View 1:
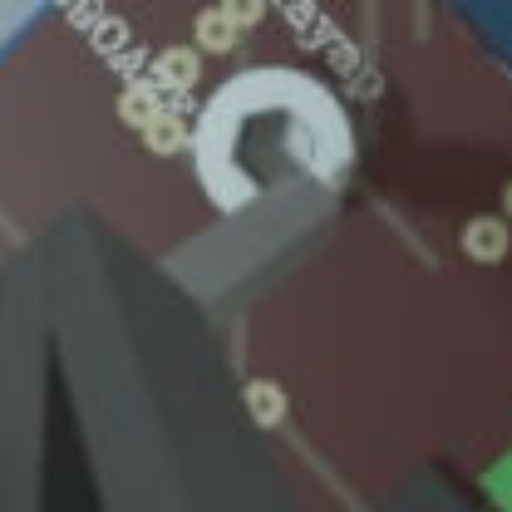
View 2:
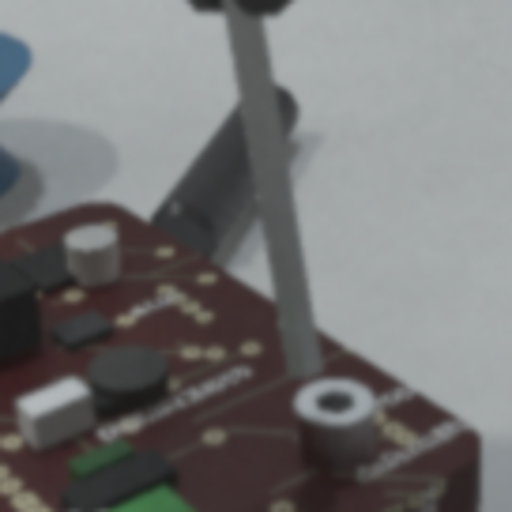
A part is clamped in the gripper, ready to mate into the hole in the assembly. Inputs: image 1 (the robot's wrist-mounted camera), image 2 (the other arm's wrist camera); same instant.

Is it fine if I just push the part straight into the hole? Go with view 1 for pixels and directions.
Not yet. Tilt the part's rear end 10° right and 8° up in the image, pivoting on its leading end. Shift the part 1.9 mm left and 2.3 mm up in the image. Then slide it straight in.
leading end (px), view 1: x=305, y=210
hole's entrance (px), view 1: x=273, y=149
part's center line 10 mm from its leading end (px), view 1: x=236, y=261
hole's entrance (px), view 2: x=334, y=401
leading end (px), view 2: x=305, y=371
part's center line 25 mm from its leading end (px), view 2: x=256, y=89
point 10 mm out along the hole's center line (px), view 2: x=332, y=304
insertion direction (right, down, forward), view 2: [0.05, 0.89, 0.45]
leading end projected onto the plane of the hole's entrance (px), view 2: x=306, y=413
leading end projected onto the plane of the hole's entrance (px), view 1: x=316, y=204
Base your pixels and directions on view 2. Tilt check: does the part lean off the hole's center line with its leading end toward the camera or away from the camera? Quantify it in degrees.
toward, 11°
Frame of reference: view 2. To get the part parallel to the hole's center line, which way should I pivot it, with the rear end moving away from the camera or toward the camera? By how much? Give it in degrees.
toward, 11°
